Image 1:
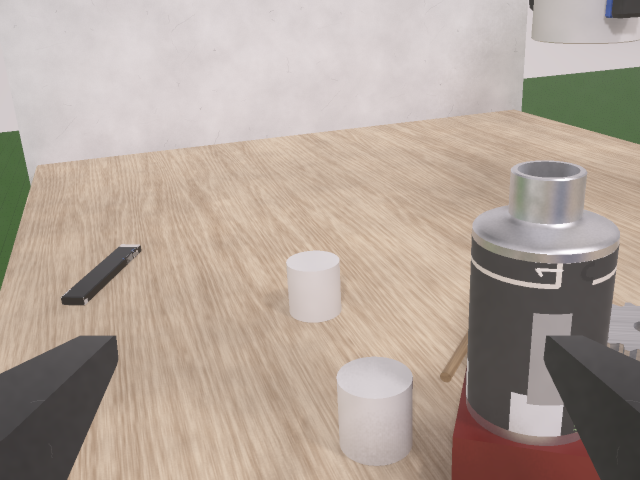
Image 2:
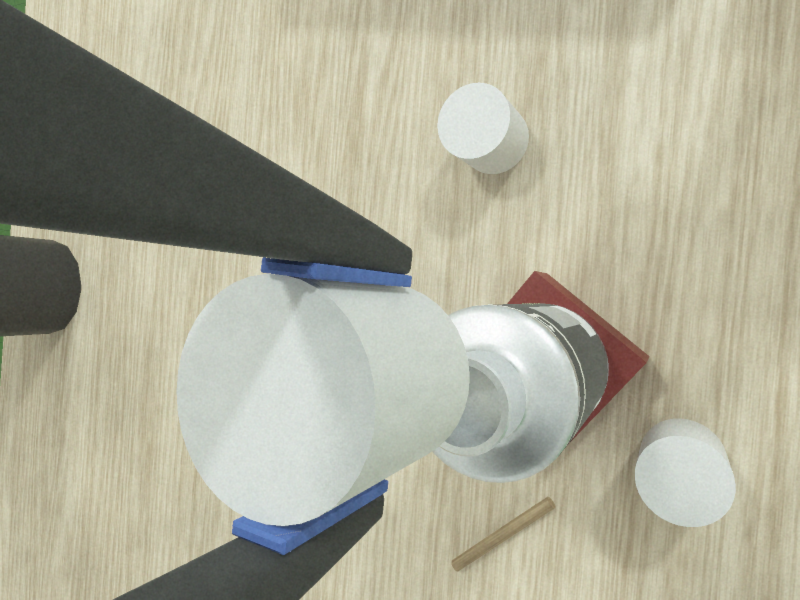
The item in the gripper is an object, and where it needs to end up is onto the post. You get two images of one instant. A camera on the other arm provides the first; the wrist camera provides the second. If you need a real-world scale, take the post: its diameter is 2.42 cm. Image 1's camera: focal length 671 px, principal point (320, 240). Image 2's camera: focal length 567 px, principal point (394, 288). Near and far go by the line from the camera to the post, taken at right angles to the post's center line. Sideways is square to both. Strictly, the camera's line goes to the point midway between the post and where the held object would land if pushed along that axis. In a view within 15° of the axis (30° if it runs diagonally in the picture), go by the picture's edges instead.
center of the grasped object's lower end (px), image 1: (585, 38)
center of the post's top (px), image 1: (548, 169)
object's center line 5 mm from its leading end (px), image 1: (587, 20)
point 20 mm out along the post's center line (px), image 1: (553, 109)
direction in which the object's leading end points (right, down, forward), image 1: [0.04, 0.93, 0.38]
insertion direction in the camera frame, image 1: [0.05, 0.93, 0.36]
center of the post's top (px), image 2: (461, 405)
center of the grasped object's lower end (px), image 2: (386, 372)
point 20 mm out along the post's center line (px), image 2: (428, 422)
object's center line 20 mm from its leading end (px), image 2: (320, 386)
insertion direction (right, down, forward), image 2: [0.44, 0.02, 0.90]
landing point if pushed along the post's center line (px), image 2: (467, 352)
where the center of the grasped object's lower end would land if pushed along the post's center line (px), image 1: (572, 179)
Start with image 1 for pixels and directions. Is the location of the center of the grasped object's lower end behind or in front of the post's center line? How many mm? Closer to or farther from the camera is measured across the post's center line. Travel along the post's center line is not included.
10.7 mm in front
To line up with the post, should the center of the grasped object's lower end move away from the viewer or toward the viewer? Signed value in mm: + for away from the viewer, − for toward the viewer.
10.7
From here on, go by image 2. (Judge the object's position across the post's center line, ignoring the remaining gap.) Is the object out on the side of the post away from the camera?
No
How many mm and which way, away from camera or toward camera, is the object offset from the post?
6.5 mm toward the camera.
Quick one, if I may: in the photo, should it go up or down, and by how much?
Down, 11.4 mm
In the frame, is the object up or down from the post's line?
It's up from the line in the frame.
